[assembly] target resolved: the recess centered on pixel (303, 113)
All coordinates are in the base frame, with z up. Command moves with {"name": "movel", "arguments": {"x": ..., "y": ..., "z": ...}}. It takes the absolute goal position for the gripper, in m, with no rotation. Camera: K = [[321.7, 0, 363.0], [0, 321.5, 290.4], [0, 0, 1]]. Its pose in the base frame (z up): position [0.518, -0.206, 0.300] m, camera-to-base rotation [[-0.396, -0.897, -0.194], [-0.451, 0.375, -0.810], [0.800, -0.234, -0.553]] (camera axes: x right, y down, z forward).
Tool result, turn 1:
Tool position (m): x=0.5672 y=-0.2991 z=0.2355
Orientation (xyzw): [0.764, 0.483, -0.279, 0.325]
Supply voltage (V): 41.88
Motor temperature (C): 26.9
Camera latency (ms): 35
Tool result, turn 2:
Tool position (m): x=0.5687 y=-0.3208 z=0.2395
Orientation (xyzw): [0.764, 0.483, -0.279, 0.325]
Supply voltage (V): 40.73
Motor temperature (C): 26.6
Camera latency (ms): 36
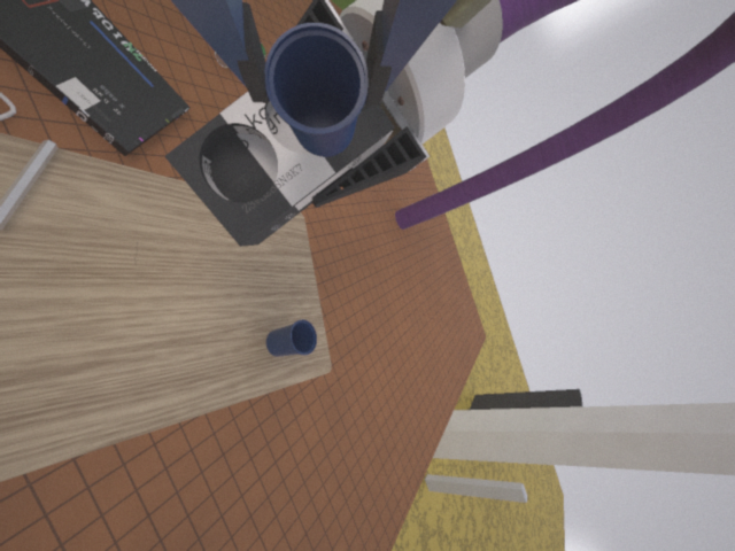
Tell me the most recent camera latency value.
36 ms
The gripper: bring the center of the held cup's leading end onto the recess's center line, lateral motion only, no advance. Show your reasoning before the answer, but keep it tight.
Now at x=0.5687 y=-0.3208 z=0.2395
Move by x=0.0148 y=0.0029 z=-0.0038
x: 0.5687 + 0.0148 = 0.5835
y: -0.3208 + 0.0029 = -0.3179
z: 0.2395 - 0.0038 = 0.2357
Answer: {"name": "movel", "arguments": {"x": 0.5835, "y": -0.3179, "z": 0.2357}}
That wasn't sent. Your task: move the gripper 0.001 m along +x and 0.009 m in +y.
{"name": "movel", "arguments": {"x": 0.5697, "y": -0.3118, "z": 0.2395}}
